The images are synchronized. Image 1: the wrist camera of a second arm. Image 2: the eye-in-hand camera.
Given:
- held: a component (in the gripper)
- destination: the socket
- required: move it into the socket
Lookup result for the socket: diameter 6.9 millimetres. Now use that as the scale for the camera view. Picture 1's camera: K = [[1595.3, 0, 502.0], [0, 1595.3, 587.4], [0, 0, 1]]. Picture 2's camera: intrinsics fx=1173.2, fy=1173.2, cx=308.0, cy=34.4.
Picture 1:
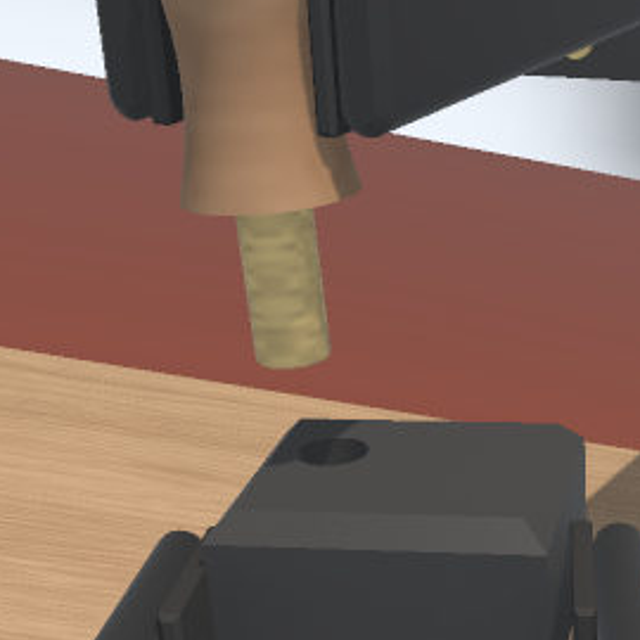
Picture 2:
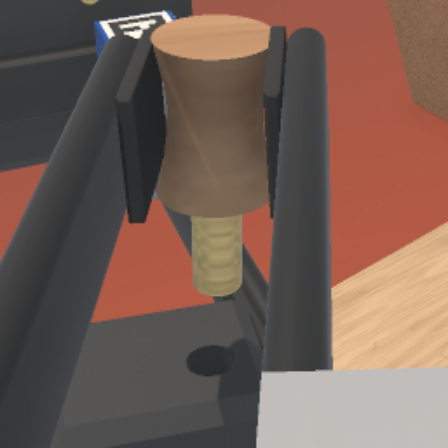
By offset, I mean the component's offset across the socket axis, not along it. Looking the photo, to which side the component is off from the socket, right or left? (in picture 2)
Right
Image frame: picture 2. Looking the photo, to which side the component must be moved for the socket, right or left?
Left
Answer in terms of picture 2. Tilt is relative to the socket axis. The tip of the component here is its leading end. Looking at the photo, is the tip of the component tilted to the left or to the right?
To the left.
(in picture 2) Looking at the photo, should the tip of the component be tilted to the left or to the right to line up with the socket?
To the right.
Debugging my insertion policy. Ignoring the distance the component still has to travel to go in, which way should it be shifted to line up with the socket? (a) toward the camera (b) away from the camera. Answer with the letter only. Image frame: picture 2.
a
